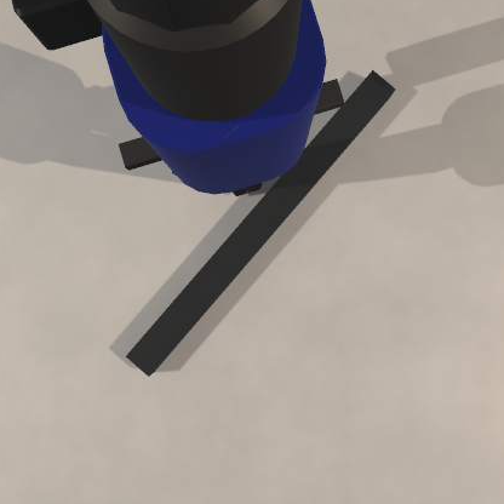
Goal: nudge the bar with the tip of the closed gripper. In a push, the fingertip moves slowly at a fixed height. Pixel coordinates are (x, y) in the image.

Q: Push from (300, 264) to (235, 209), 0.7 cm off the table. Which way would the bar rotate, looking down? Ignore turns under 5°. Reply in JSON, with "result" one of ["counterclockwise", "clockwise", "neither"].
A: {"result": "clockwise"}
